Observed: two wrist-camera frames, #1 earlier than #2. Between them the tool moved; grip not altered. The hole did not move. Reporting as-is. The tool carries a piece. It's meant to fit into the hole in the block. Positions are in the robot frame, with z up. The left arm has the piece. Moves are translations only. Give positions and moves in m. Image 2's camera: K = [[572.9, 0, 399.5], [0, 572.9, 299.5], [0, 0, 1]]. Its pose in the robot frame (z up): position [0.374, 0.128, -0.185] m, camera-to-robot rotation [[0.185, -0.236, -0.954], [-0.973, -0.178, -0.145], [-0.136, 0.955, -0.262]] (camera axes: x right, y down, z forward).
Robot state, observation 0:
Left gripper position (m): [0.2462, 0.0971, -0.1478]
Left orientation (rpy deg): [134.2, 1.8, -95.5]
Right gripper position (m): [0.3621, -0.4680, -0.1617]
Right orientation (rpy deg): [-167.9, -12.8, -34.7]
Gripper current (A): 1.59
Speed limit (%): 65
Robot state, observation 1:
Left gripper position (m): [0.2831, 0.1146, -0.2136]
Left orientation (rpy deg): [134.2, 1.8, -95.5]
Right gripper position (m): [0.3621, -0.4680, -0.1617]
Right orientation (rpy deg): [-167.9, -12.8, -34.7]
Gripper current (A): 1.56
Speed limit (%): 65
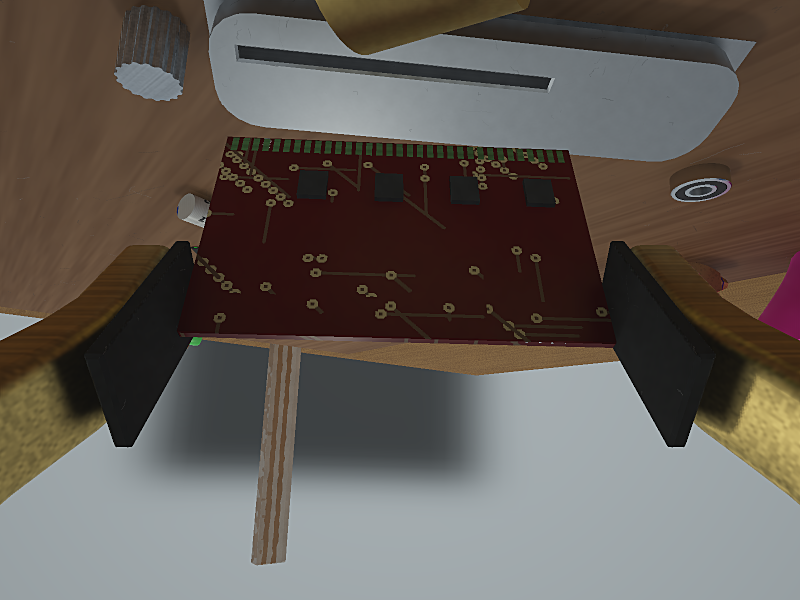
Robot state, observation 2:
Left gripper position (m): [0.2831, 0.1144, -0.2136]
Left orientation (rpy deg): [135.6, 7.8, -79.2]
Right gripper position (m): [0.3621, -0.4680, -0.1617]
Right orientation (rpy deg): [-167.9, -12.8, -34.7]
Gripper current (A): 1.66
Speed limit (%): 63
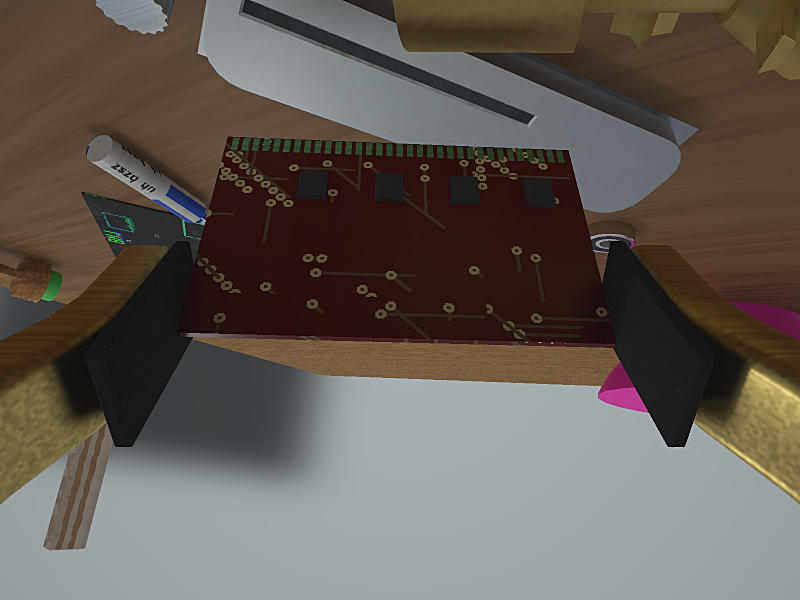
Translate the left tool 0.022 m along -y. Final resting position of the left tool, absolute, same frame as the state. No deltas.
[0.2831, 0.0924, -0.2136]

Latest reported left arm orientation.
[135.6, 7.8, -79.2]
